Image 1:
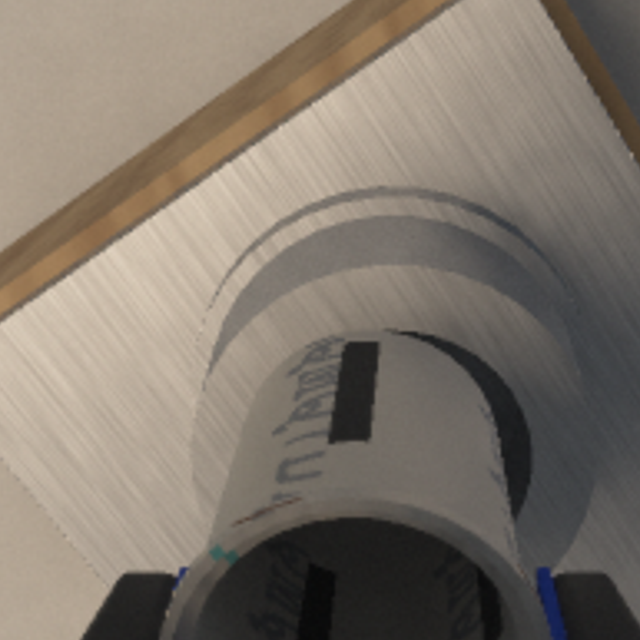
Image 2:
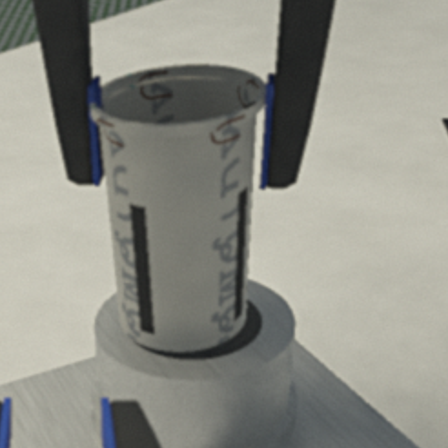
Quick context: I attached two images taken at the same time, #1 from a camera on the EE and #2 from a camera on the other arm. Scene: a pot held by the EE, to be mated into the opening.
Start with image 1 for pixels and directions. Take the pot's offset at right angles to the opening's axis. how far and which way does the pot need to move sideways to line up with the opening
2.5 mm right
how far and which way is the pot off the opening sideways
2.5 mm left
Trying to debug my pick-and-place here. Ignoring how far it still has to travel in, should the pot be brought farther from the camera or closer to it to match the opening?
Farther
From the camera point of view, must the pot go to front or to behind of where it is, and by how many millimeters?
To behind, 1.3 mm
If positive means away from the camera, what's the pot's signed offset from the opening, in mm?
-1.3 mm
